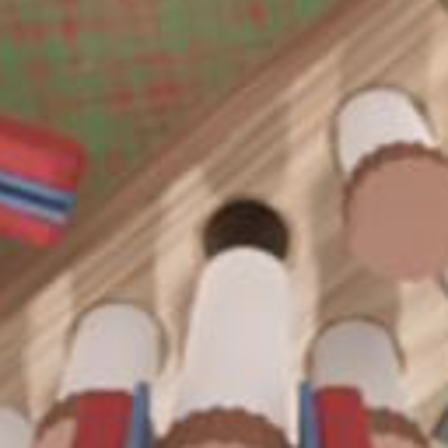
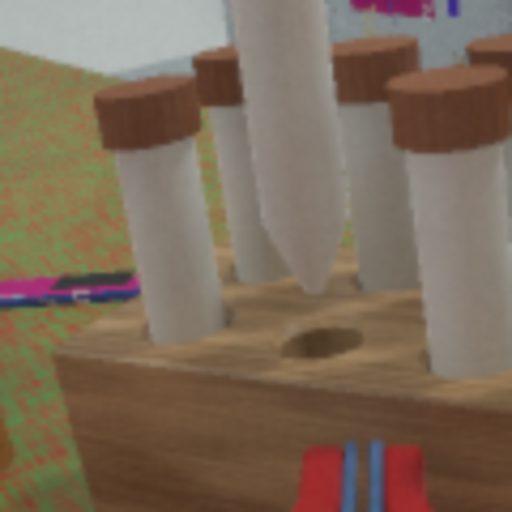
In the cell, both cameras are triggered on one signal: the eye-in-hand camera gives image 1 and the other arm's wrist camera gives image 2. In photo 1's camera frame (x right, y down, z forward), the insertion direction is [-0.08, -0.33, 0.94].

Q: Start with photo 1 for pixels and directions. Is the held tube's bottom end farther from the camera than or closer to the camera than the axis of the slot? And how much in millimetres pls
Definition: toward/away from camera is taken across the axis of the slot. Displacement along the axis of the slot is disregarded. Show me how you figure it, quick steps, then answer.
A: Photo 1: tip at (248, 264), slot at (246, 244)
Photo 2: tip at (315, 289), slot at (320, 337)
Let g be the gap along the axis, d the offset away from photo 1's camera, and s the offset to the right in photo 1
s ≈ 0.3 mm
In photo 1 it looks 3.4 mm out along the axis: 0.33 g + 0.95 d = 3.4
In photo 2 it looks 8.4 mm out along the axis: 0.92 g + 0.11 d + 0.38 s = 8.4
Solving: g = 9.0 mm, d = 0.5 mm
Answer: farther, 0.5 mm
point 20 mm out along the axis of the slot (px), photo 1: (246, 284)
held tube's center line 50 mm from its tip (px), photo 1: (234, 388)
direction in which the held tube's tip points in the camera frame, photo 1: [-0.03, -0.33, 0.94]
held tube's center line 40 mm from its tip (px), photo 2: (286, 69)
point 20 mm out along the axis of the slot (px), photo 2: (304, 232)
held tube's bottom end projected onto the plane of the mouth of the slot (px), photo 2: (322, 335)
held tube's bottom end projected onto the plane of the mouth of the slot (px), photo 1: (248, 246)
